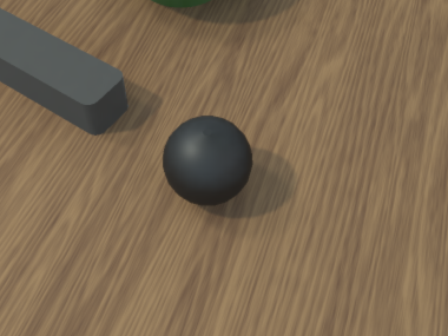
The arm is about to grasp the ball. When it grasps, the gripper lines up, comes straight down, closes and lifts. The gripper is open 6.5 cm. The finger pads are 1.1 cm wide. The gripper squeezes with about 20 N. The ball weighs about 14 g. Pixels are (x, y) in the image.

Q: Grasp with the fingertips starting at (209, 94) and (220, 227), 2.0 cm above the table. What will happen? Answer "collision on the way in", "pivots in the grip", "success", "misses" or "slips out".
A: success
